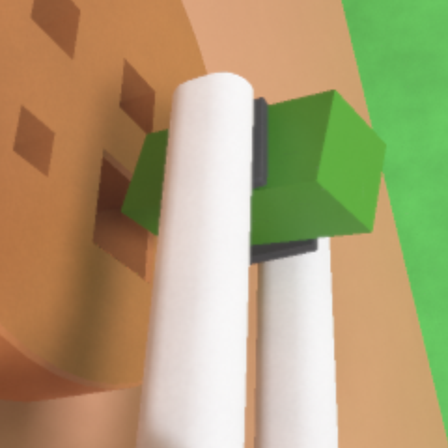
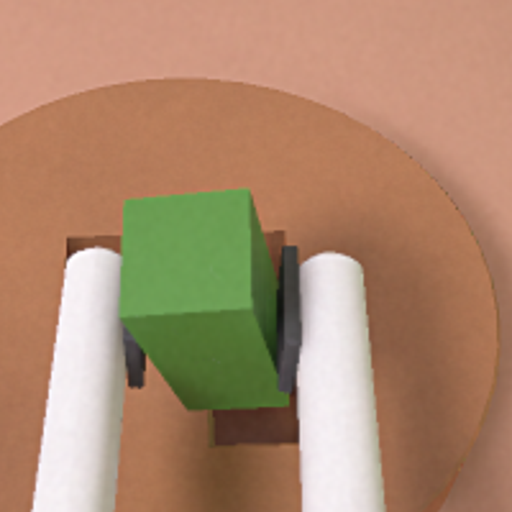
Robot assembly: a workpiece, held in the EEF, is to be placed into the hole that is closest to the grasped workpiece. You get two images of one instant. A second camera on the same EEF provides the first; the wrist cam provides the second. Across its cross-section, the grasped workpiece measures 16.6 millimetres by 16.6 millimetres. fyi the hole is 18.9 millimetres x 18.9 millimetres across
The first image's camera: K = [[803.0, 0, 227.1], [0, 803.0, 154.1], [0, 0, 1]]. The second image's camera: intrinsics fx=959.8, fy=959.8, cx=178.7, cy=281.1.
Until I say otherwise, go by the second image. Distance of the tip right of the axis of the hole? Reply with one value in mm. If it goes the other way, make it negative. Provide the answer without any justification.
-5.4
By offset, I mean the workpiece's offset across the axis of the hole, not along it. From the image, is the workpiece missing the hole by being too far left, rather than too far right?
Yes
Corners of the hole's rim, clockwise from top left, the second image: (209, 348), (314, 345), (326, 439), (214, 442)
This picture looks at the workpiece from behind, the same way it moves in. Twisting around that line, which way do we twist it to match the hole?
Counterclockwise.
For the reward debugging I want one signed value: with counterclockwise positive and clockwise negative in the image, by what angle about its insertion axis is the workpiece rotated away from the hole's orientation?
-4°
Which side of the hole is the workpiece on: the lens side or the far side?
the lens side
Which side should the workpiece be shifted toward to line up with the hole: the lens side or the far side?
the far side
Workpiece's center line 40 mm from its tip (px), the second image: (188, 257)
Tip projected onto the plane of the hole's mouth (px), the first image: (112, 206)
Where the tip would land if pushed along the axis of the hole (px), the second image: (235, 395)
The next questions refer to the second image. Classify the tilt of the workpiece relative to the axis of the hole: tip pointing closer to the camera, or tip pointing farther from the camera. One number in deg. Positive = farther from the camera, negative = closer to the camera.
14
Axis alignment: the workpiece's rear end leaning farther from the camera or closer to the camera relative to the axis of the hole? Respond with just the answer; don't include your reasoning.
Closer
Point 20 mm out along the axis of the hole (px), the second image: (273, 328)
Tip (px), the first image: (163, 193)
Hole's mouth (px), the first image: (127, 217)
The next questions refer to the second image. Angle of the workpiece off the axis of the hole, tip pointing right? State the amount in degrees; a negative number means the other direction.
10
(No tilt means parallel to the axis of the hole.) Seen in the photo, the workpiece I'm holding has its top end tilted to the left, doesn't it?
Yes
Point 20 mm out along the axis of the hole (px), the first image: (216, 195)
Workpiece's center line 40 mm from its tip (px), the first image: (344, 163)
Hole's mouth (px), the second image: (266, 392)
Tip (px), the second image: (237, 359)
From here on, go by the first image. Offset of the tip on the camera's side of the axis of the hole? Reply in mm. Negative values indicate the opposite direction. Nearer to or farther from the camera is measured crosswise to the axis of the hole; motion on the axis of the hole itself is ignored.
4.7
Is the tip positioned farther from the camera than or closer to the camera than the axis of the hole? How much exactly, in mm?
Closer, 4.7 mm
